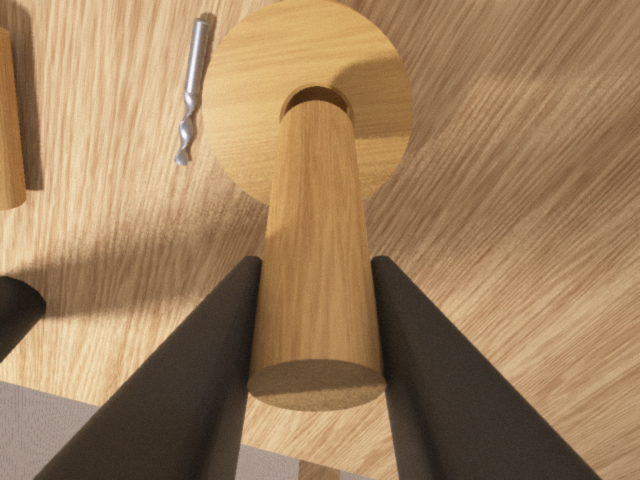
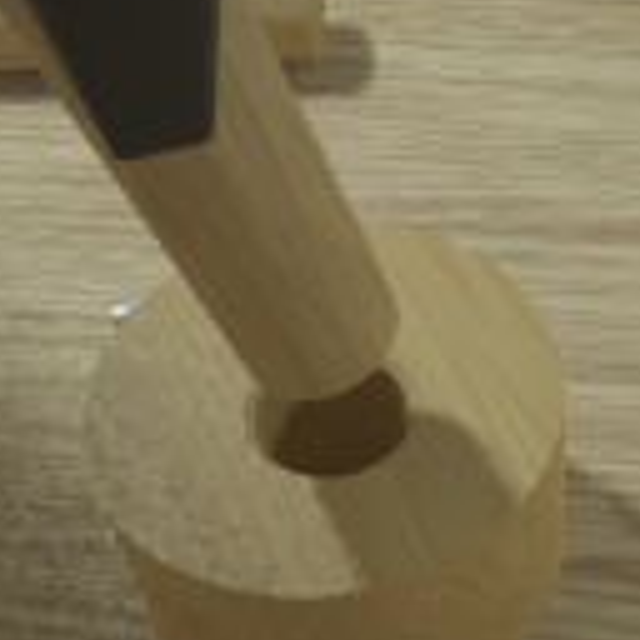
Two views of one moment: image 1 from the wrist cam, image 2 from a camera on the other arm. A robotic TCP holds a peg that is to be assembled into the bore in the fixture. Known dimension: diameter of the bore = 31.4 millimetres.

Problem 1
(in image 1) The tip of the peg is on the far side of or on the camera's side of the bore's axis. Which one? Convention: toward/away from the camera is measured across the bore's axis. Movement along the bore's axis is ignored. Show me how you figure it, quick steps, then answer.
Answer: Image 1: leading end at (316, 136), bore at (317, 122)
Image 2: leading end at (320, 330), bore at (330, 409)
Let g be the gap along the axis, d the offset away from image 1's camera, and s the offset to the right in image 1
s ≈ 0.4 mm
In image 1 it looks 5.4 mm out along the axis: 0.28 g + 0.96 d = 5.4
In image 2 it looks 14.7 mm out along the axis: 0.65 g + 0.02 d - 0.76 s = 14.7
Solving: g = 23.1 mm, d = -1.1 mm
Final answer: Camera's side
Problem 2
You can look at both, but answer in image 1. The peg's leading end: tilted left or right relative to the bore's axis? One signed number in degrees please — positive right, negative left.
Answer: -4
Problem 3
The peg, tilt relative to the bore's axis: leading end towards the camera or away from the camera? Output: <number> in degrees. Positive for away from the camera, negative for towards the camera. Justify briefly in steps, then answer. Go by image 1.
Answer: If it were straight, the peg would be seen about 18° from end-on
It's seen about 32° from end-on
Its tail end leans 32 - 18 = 14° away from the camera, so its leading end points towards the camera
Final answer: -14
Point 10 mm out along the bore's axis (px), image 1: (316, 129)
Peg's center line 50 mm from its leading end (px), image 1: (316, 221)
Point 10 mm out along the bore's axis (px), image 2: (323, 376)
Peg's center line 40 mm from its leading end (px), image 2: (235, 187)
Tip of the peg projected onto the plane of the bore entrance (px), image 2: (335, 410)
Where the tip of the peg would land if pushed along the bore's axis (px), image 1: (318, 120)
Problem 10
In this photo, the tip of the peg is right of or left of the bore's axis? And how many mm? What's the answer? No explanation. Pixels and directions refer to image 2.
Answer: Right, 1.0 mm
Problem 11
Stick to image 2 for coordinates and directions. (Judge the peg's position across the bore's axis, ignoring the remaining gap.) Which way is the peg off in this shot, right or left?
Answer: It's off to the right.
